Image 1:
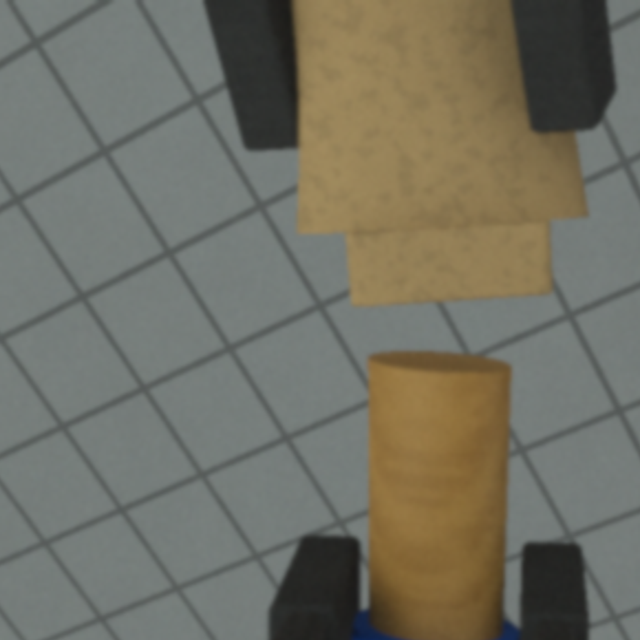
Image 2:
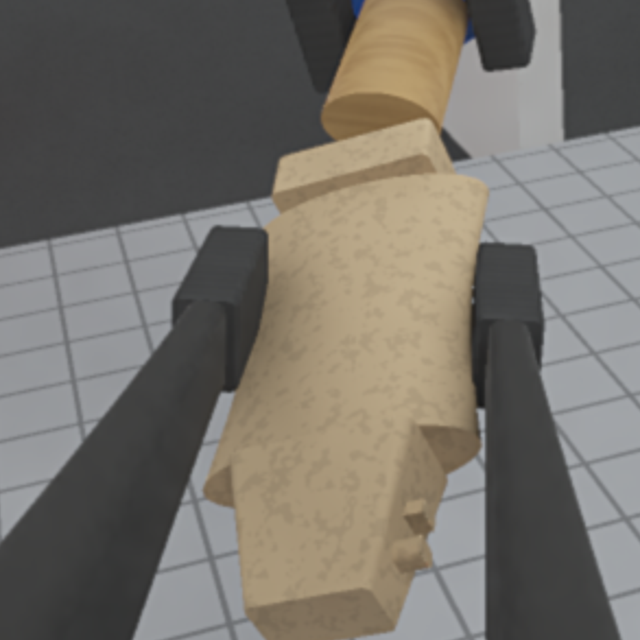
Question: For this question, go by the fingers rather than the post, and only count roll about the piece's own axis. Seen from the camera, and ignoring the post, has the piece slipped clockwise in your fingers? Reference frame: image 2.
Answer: No
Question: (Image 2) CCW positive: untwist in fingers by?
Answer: -23°
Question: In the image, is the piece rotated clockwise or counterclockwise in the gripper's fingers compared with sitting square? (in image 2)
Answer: counterclockwise
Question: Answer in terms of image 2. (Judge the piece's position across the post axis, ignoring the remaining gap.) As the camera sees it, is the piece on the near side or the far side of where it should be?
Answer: the far side
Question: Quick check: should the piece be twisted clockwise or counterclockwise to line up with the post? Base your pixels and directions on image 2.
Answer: clockwise
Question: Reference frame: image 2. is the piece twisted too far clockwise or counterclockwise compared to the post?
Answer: counterclockwise
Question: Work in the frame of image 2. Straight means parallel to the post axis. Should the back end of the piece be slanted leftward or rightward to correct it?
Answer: It should be slanted leftward.
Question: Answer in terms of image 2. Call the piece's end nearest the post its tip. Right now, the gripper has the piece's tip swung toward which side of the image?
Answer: Left
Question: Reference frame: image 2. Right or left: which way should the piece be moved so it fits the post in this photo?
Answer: left
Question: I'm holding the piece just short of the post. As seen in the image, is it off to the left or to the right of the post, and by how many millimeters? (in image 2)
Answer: To the right, 1.6 mm
